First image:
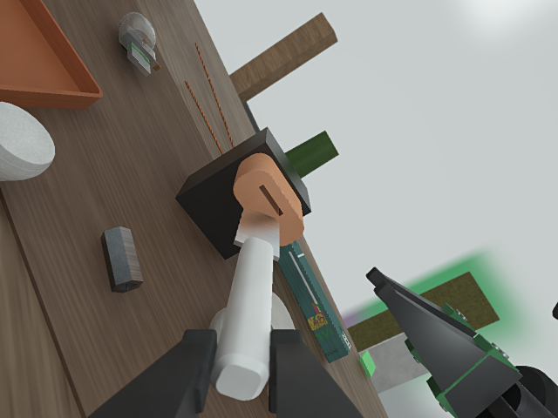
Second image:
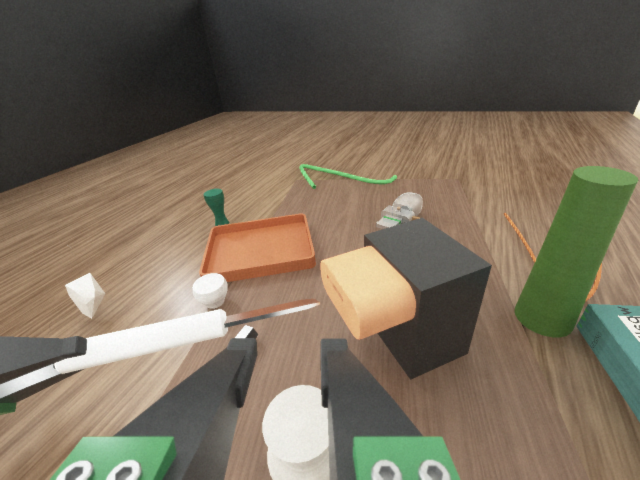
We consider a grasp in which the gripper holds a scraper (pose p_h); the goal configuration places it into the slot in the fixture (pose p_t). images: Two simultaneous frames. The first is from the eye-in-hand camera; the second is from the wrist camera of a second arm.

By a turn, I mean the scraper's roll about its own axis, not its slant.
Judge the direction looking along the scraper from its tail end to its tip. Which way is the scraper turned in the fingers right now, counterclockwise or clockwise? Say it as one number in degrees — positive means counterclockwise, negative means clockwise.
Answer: -23

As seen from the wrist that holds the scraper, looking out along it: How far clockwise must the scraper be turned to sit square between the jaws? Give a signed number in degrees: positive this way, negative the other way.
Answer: -23
